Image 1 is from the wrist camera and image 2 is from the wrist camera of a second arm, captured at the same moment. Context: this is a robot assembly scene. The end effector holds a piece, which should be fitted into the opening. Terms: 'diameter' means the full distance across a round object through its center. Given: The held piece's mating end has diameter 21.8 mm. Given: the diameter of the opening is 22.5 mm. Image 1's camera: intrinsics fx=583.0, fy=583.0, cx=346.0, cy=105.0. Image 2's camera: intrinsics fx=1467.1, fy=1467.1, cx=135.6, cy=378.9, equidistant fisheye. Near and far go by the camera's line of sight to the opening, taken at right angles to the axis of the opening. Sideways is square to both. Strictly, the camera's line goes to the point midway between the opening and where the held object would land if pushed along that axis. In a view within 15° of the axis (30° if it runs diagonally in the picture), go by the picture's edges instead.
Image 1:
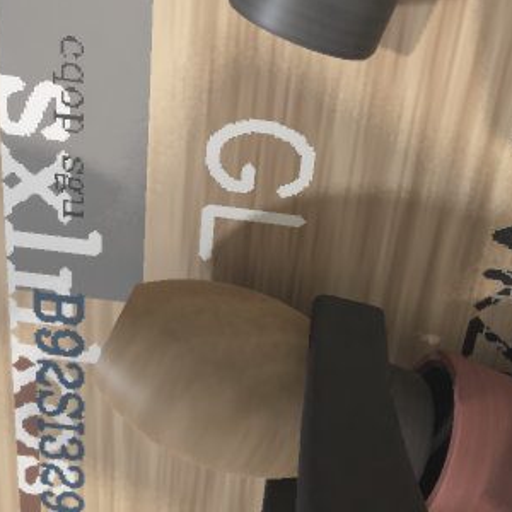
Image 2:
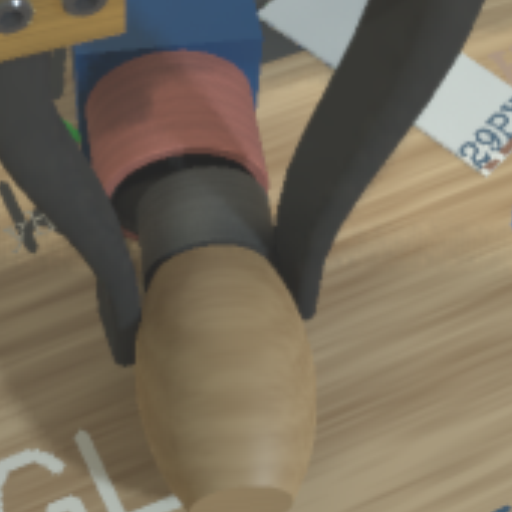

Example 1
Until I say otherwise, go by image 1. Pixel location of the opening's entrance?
[418, 431]
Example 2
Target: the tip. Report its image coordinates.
[404, 439]
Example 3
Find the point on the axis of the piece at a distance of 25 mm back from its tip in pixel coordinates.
[275, 390]
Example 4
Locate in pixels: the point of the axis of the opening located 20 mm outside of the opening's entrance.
[314, 393]
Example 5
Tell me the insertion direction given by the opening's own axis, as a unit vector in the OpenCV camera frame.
[0.90, 0.40, 0.14]
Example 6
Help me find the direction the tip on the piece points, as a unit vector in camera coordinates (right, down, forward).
[0.89, 0.42, 0.16]
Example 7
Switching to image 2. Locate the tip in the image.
[202, 204]
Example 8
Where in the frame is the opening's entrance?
[183, 198]
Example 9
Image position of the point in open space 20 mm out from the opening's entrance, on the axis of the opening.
[200, 303]
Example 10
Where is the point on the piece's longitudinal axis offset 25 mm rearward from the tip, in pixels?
[219, 337]
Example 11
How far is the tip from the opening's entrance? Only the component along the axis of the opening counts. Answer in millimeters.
1.4 mm
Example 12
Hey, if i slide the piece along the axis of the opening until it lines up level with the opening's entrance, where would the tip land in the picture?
[200, 196]
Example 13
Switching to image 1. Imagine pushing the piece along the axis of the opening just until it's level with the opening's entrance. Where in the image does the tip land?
[411, 442]
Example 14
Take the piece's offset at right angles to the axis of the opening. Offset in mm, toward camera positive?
-1.9 mm
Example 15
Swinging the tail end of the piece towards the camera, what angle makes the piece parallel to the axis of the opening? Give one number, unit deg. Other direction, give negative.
-1.3
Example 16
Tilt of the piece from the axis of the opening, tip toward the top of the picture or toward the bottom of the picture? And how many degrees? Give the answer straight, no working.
Down, 0.7°
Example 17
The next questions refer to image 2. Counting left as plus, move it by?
2.8 mm
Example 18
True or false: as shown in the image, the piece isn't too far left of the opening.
True
